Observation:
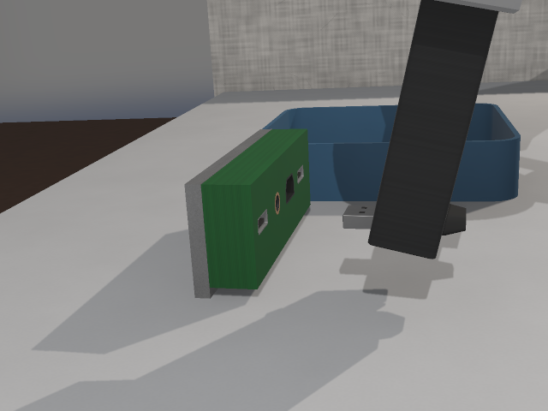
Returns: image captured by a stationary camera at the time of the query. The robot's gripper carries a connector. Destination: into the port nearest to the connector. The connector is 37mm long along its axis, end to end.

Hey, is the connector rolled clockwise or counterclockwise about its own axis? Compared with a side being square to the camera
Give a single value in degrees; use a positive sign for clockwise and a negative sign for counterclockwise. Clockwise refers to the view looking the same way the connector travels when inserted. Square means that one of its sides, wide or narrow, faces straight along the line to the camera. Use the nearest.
-17
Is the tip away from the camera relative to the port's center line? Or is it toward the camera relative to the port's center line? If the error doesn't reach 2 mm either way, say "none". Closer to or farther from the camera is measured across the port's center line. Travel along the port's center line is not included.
none
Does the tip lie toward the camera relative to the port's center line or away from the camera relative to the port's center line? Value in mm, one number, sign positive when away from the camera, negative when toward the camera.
0
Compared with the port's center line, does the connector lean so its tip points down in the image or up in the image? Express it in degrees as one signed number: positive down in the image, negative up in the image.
-1
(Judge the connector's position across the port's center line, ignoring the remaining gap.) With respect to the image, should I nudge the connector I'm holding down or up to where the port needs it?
down
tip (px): (345, 216)
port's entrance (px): (262, 221)
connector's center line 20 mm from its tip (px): (408, 217)
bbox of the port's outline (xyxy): [257, 209, 267, 234]
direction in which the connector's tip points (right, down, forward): [-0.97, -0.02, 0.26]
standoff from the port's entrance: 28 mm
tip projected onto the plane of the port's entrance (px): (262, 215)
